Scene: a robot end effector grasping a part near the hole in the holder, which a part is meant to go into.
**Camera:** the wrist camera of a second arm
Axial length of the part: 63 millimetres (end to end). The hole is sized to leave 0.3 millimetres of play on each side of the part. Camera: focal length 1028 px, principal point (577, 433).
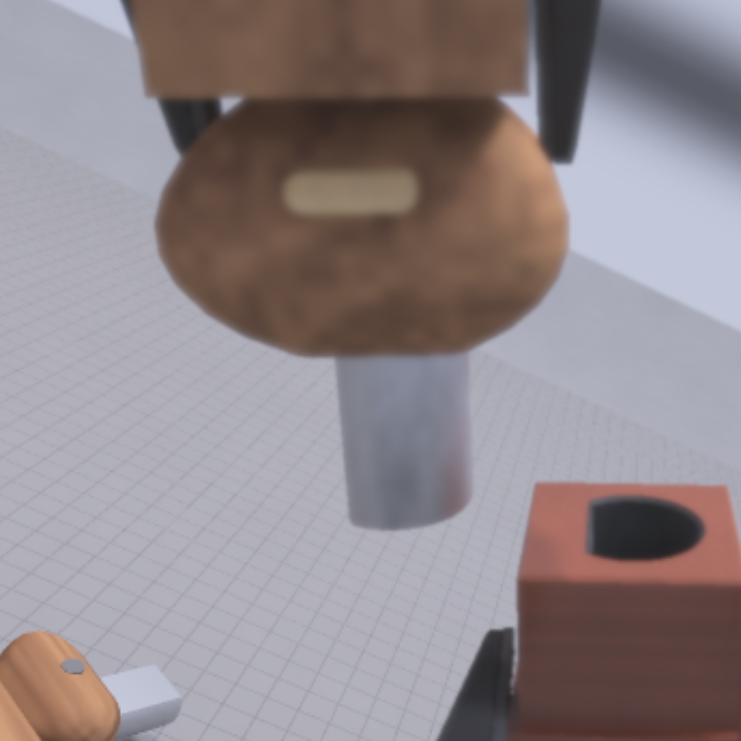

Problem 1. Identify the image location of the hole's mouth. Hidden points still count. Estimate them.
(631, 526)
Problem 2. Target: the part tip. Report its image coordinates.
(400, 498)
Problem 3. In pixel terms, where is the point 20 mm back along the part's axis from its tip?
(388, 311)
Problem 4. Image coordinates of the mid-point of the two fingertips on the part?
(380, 158)
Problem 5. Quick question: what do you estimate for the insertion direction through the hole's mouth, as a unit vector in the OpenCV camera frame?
[0.00, 0.93, 0.37]
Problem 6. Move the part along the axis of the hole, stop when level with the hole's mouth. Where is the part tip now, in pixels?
(405, 568)
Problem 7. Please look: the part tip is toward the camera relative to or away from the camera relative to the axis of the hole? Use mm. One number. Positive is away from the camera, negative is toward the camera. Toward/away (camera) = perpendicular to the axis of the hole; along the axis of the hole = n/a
-8.6
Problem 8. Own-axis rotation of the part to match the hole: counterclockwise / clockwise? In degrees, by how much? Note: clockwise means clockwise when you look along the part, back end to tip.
6° clockwise
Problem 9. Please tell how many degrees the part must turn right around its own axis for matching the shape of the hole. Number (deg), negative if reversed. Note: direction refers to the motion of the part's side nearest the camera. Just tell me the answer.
-6
